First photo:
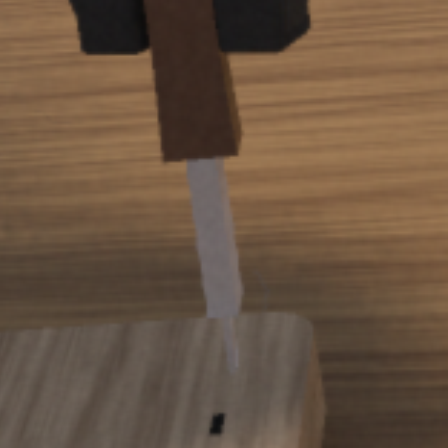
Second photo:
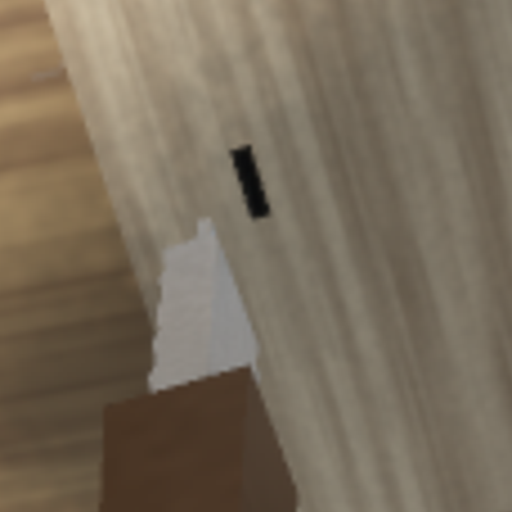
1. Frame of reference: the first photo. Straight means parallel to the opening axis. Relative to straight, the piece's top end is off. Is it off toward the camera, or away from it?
away

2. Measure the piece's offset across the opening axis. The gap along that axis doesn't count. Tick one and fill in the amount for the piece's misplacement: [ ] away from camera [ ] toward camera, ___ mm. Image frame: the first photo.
Away from camera, 1.0 mm

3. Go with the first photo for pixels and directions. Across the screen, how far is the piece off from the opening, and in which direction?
2.6 mm to the right

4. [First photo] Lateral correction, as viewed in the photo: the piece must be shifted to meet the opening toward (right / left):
Left

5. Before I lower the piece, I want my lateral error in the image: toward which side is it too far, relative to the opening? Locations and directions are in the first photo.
The right.
